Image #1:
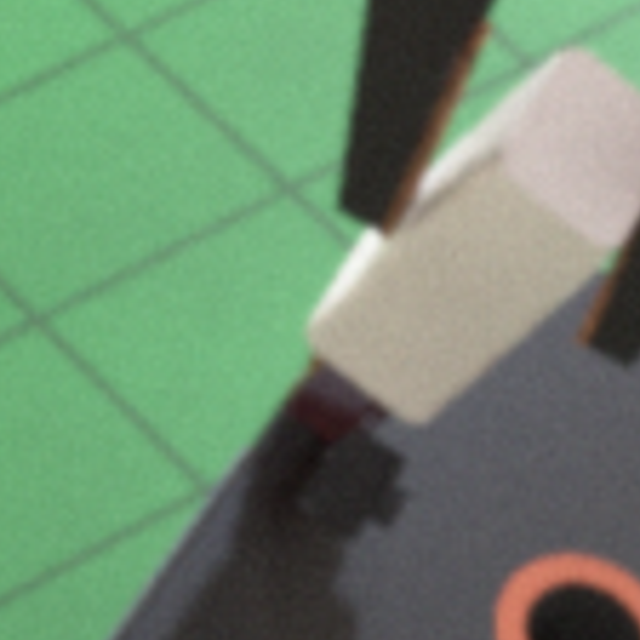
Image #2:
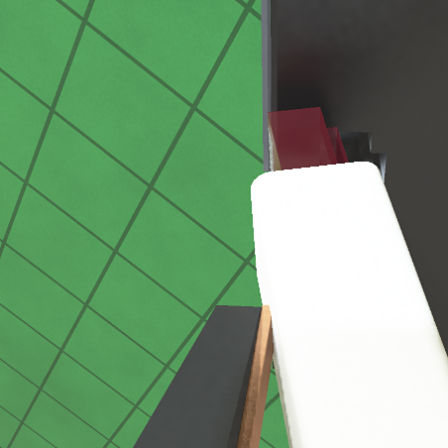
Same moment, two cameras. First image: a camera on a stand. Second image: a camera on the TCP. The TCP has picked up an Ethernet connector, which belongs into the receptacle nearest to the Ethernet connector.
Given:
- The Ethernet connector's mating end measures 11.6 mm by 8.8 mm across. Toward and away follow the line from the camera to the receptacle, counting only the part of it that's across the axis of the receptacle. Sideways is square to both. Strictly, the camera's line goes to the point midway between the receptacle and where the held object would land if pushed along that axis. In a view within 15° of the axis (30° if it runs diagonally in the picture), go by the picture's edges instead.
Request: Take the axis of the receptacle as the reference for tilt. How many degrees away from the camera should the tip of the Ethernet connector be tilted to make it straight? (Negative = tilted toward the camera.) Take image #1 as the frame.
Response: -4°

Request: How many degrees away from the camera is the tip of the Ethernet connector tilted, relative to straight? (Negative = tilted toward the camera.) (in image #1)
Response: 4°

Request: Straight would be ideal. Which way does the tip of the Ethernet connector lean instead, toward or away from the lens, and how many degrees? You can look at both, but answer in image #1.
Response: Away from the lens, 4°

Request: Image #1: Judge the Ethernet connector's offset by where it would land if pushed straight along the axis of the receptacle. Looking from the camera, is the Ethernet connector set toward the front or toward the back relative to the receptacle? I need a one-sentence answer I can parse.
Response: It is set toward the back.

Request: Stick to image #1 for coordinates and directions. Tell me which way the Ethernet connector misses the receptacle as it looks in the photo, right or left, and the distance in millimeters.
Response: Left, 7 millimeters

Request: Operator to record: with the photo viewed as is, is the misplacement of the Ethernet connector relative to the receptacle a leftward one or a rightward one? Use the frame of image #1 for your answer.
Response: Leftward

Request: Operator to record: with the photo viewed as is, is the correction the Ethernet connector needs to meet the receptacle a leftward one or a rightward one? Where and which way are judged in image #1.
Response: Rightward

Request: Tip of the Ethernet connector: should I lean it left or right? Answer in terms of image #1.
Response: Right.

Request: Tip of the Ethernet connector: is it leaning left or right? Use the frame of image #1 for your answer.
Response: Left.

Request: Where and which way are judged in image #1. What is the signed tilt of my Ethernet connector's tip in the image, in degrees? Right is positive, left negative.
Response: -8°

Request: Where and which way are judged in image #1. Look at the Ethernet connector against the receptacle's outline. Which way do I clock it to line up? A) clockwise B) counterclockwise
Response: A

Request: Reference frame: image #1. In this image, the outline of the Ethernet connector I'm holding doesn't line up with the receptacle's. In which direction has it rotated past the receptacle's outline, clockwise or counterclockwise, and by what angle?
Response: Counterclockwise, 2°.

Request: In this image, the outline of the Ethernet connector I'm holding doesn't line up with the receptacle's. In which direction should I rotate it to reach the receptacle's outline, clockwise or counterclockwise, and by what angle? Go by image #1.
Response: Clockwise, 2°.
